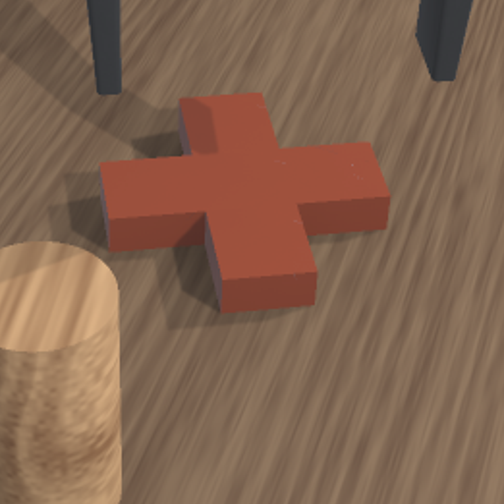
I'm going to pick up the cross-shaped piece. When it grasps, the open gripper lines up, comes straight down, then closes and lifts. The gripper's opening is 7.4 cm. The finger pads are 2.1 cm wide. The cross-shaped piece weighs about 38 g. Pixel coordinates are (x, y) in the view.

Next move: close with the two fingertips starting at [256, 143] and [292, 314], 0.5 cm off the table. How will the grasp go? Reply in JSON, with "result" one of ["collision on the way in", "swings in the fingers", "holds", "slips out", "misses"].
{"result": "collision on the way in"}
